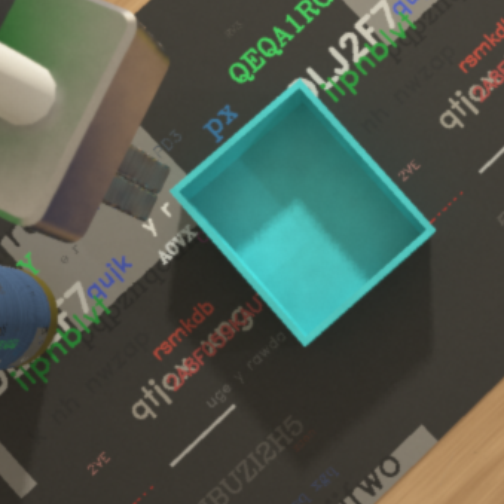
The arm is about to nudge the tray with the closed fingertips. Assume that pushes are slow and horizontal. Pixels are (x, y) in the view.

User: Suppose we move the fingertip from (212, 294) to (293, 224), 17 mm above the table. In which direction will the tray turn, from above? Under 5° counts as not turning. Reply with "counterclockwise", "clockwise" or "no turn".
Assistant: no turn
